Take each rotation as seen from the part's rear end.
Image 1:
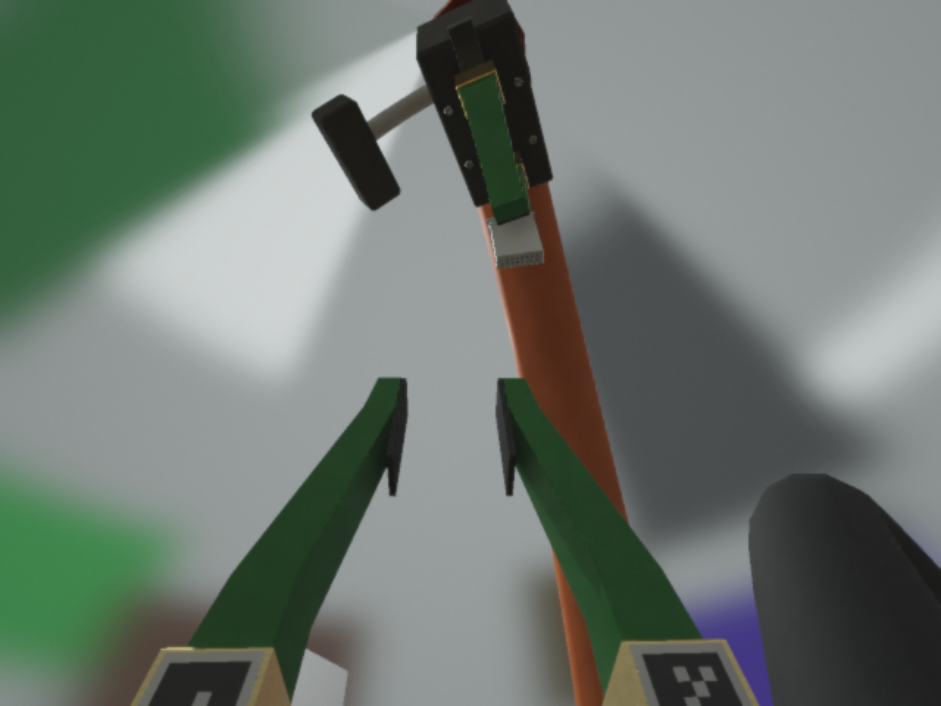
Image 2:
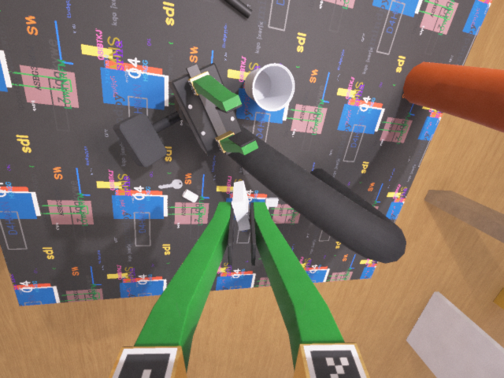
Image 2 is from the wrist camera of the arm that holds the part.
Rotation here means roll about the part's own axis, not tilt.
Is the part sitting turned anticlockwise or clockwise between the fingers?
anticlockwise

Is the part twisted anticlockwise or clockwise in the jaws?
anticlockwise
